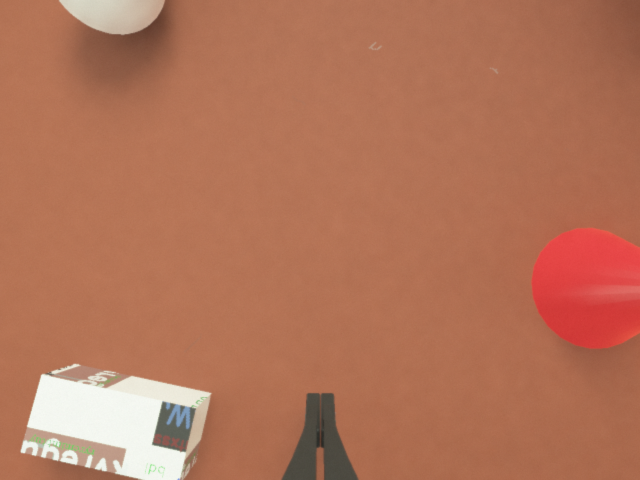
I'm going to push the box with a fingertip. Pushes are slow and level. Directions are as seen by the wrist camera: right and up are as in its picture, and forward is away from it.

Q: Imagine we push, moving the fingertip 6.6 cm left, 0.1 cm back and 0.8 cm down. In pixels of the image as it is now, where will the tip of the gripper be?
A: (153, 421)

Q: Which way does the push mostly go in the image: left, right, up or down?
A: left

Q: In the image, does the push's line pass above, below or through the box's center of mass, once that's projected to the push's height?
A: Through it

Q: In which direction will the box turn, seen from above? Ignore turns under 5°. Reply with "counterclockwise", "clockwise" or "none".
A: none

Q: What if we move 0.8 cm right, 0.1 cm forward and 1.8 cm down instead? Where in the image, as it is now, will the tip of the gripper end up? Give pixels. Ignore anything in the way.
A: (340, 444)
